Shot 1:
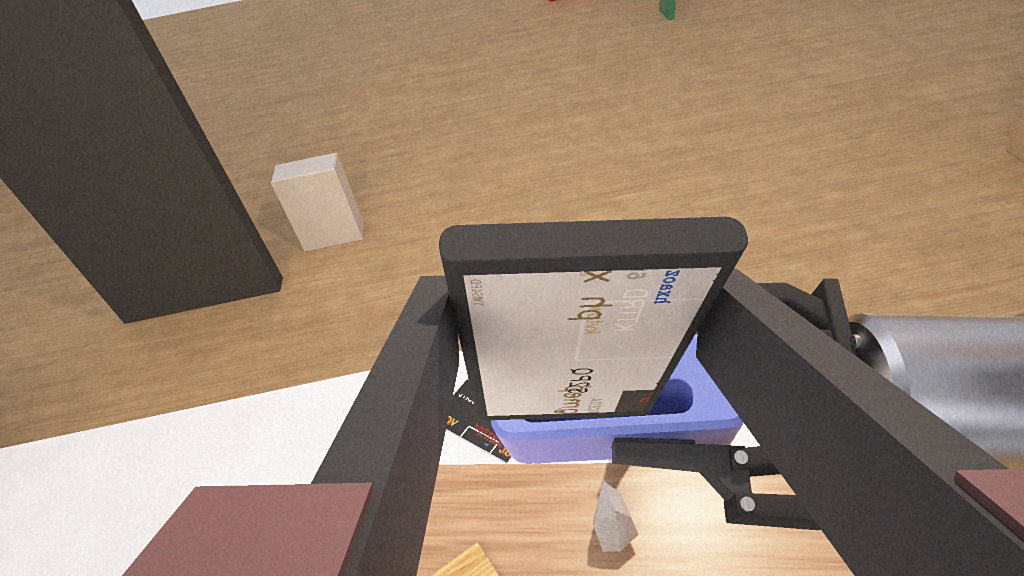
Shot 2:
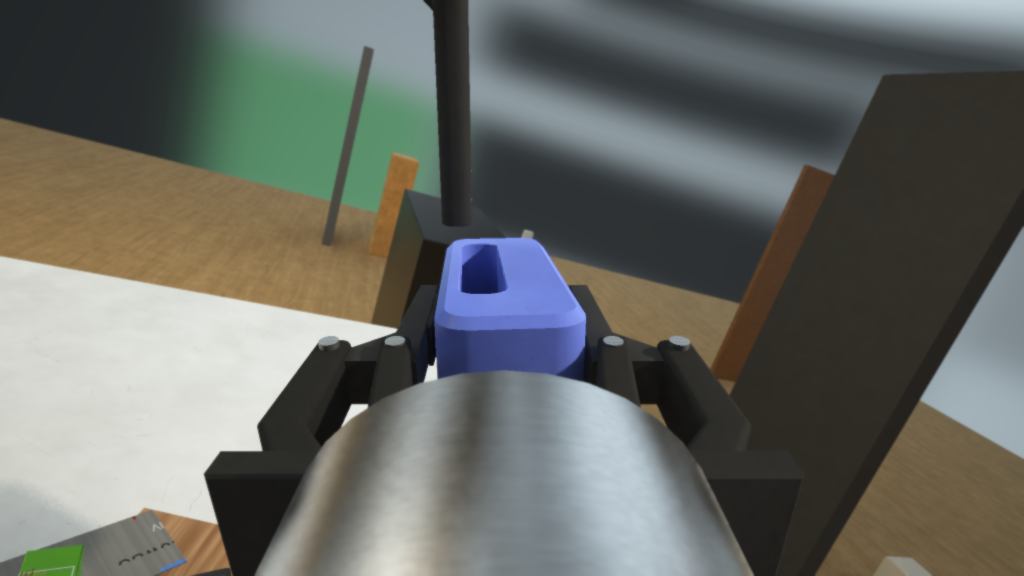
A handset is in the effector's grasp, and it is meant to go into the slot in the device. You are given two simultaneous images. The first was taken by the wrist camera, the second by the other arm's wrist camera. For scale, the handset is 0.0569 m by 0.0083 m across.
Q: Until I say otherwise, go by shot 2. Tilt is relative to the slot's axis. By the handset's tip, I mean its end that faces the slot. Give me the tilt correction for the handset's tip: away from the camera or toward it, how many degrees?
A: Toward the camera, 8°

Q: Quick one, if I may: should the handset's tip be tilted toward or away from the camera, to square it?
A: Toward

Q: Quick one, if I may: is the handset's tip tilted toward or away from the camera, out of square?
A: Away

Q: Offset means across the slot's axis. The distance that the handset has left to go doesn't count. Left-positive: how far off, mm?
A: 6.6 mm

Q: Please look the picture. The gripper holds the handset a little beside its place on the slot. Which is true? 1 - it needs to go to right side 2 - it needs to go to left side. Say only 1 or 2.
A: 1

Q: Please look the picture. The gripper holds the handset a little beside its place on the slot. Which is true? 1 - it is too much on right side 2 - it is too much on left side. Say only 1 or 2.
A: 2

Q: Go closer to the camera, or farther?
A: Closer.
